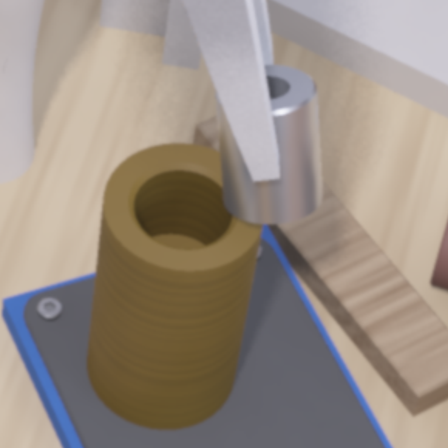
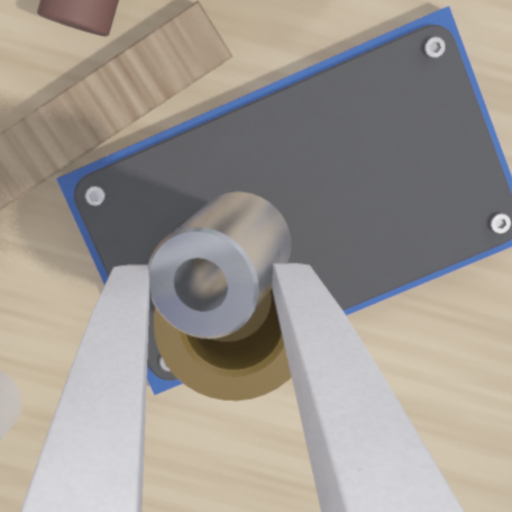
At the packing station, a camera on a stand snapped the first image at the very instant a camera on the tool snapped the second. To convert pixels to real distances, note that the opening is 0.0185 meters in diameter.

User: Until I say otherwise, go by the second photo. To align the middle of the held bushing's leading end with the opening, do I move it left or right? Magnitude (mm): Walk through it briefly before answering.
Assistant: Leading end at (241, 241), opening at (234, 323)
Gap along the axis ≈ 4.7 mm
Pushed straight in, it lands at (239, 237)
Its miss has a component of 3.3 px right
Scale that way ≈ 5.44 px/mm
Offset = 3.3 / 5.44 = 0.6 mm
Answer: Left, 0.6 mm

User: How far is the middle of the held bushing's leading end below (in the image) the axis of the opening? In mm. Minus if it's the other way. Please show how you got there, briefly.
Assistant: Leading end at (241, 241), opening at (234, 323)
Gap along the axis ≈ 4.7 mm
Pushed straight in, it lands at (239, 237)
Its miss has a component of 85.3 px up in the image
Scale that way ≈ 5.35 px/mm
Offset = 85.3 / 5.35 = 15.9 mm
Answer: -15.9

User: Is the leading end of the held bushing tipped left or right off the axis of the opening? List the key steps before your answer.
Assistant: Leading end at (241, 241)
20 mm back along its center line: (207, 277)
If it were straight, that would be at (251, 260)
The difference has a component of 43.7 px left
At about 6.44 px/mm, that's 43.7 / 6.44 = 6.8 mm
Its back end leans asin(6.8 / 20) = 20° that way, so its leading end points right
Answer: Right

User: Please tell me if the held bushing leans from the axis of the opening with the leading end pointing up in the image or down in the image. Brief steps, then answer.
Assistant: Leading end at (241, 241)
20 mm back along its center line: (207, 277)
If it were straight, that would be at (251, 260)
The difference has a component of 18.9 px down in the image
At about 6.35 px/mm, that's 18.9 / 6.35 = 3.0 mm
Its back end leans asin(3.0 / 20) = 9° that way, so its leading end points up in the image
Answer: Up
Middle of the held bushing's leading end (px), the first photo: (272, 197)
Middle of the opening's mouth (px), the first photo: (183, 205)
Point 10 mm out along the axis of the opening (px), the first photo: (188, 172)
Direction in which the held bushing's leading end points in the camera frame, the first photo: [0.14, 0.88, 0.45]
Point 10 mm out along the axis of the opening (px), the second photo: (238, 337)
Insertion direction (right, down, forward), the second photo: [0.01, -0.17, 0.99]
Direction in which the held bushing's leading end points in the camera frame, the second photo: [0.35, -0.30, 0.89]
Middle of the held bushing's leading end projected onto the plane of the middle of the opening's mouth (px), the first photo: (269, 213)
